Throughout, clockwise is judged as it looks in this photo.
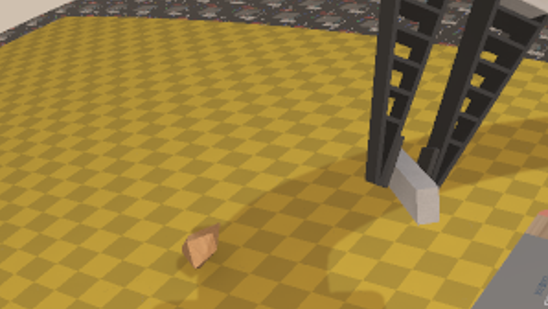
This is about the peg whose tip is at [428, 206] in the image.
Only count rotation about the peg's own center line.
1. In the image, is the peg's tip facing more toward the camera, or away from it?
toward
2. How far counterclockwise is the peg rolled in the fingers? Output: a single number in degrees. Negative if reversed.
25.7
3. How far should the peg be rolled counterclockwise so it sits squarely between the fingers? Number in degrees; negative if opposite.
-25.7
